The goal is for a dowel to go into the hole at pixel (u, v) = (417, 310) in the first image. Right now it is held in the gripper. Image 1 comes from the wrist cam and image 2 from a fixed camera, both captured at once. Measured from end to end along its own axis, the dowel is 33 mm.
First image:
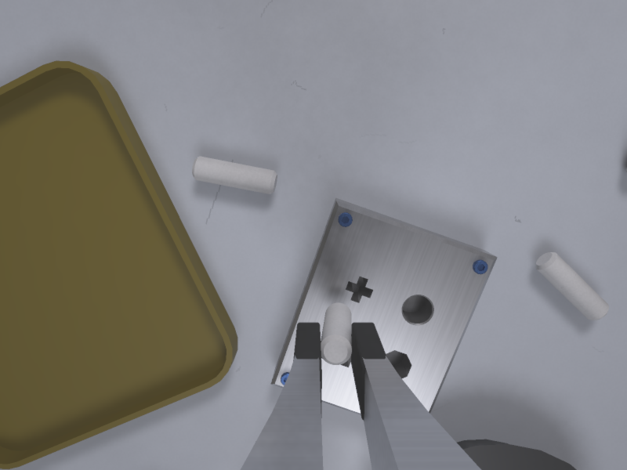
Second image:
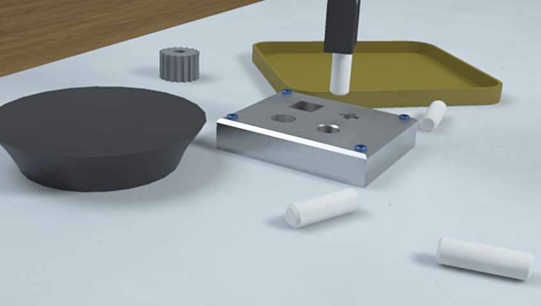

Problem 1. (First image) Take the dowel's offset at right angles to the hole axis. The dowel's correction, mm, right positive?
28.8 mm
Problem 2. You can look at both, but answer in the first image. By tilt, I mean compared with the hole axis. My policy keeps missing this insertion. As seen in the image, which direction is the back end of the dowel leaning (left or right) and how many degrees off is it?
Left, 2 degrees
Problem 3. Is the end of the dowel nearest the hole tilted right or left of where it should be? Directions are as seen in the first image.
right
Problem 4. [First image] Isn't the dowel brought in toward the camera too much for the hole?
Yes
